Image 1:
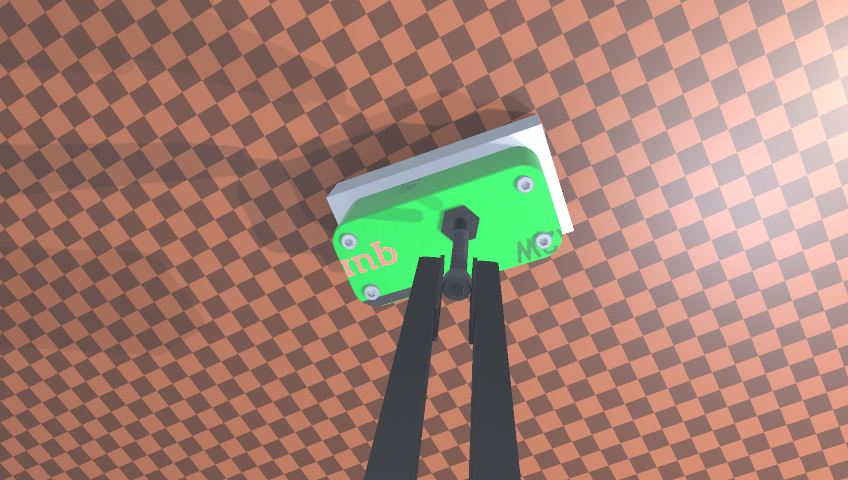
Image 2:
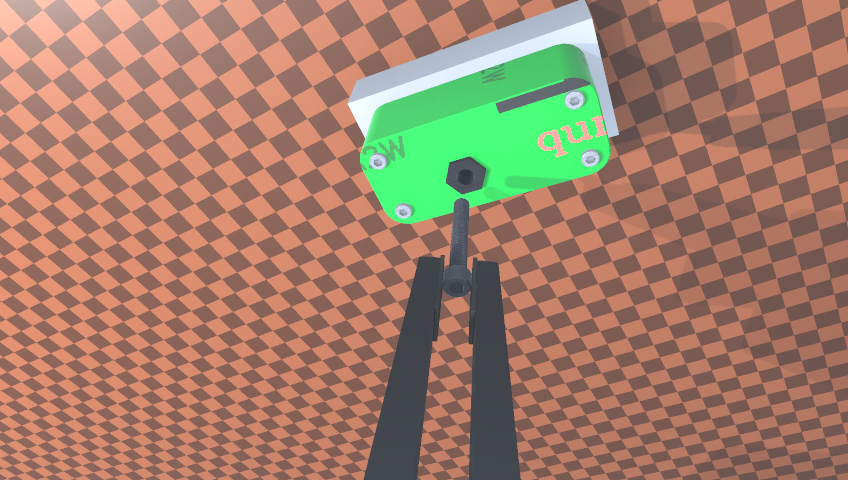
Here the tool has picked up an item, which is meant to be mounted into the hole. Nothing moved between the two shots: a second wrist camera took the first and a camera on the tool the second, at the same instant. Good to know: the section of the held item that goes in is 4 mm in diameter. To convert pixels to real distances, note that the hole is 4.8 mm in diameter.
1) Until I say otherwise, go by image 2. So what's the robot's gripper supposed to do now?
Shift the item 0.6 mm right and 1.3 mm towards the camera. Then push it straight in.
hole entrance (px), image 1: [460, 225]
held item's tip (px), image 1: [461, 235]
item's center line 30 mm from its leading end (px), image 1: [456, 287]
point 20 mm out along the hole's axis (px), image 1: [457, 254]
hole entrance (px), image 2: [465, 177]
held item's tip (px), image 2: [461, 204]
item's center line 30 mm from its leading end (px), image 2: [456, 285]
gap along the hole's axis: 10.5 mm
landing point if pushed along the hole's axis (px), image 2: [463, 181]
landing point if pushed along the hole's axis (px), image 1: [462, 221]
